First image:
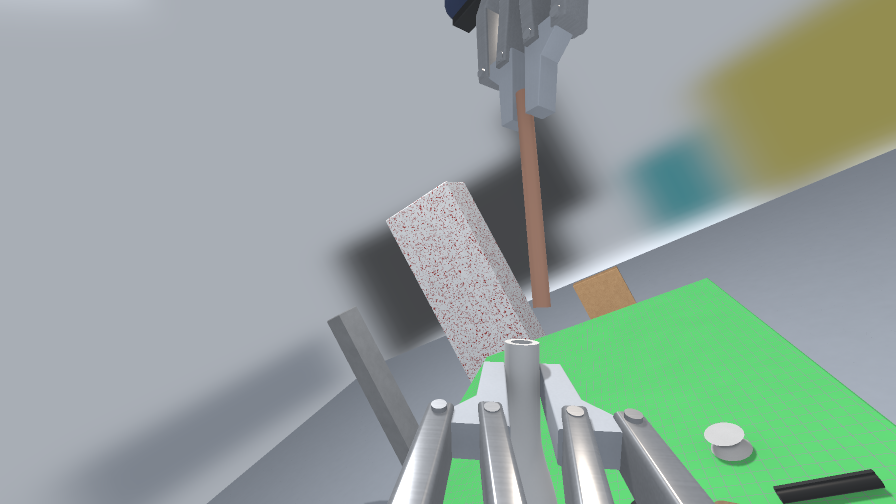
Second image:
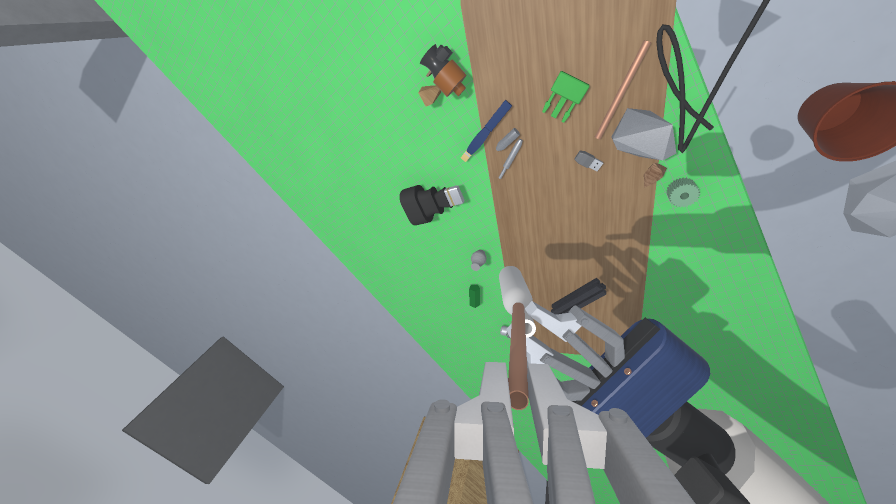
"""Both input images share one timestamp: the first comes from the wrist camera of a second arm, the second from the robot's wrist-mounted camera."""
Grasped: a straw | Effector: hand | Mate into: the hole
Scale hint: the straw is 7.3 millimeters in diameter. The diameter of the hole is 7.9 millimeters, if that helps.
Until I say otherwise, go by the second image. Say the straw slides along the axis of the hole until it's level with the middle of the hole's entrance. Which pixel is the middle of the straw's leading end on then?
(516, 302)
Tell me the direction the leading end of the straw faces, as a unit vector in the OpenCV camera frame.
[0.20, -0.16, 0.97]
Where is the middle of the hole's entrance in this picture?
(526, 328)
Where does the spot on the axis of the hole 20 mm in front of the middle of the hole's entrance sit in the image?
(530, 341)
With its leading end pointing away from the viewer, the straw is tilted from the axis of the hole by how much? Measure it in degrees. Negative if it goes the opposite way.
2
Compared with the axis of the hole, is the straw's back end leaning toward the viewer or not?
Yes
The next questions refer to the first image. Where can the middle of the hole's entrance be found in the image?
(521, 341)
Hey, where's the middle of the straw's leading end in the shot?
(541, 307)
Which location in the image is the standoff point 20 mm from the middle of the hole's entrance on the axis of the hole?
(521, 287)
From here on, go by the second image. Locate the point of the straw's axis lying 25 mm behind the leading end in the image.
(518, 322)
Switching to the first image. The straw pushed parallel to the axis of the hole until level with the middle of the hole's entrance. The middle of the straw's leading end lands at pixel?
(542, 335)
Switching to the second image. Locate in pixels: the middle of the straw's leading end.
(518, 307)
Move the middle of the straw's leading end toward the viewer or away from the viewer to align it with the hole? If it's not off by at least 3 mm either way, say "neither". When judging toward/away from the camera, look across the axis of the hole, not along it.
Away
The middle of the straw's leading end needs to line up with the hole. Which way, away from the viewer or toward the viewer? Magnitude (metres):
0.0191 m away
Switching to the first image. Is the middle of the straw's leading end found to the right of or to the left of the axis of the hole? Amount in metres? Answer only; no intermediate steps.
0.0079 m right
